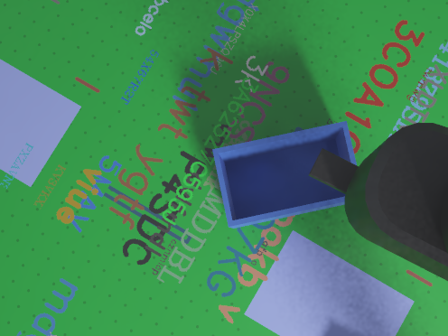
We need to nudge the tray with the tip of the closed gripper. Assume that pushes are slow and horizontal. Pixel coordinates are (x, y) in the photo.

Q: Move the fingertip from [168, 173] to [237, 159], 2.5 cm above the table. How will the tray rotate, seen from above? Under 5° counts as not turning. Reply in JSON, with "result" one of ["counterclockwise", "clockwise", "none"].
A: {"result": "clockwise"}

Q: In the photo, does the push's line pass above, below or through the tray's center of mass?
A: Above it

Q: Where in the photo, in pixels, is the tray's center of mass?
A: [287, 178]

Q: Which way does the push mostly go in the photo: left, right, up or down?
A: right
